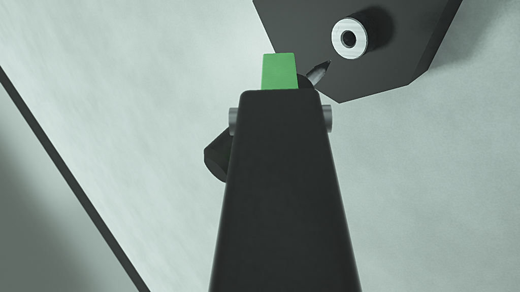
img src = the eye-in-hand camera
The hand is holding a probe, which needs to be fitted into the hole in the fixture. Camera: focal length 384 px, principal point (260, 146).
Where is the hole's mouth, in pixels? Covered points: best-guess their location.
(348, 39)
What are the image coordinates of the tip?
(330, 60)
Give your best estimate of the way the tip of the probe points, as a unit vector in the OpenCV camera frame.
[0.64, -0.64, 0.42]
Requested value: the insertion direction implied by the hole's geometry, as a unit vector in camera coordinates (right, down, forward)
[0.69, -0.44, 0.57]
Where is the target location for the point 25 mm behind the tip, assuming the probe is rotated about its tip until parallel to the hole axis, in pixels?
(281, 87)
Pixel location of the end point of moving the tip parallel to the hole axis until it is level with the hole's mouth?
(353, 48)
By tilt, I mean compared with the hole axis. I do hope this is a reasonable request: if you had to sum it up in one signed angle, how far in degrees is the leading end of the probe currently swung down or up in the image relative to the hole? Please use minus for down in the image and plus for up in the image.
+12°
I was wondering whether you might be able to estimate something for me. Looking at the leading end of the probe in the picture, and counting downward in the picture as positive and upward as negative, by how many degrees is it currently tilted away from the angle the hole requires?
-12°
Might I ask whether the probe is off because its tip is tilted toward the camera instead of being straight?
Yes
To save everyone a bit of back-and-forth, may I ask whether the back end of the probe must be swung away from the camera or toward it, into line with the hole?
Toward
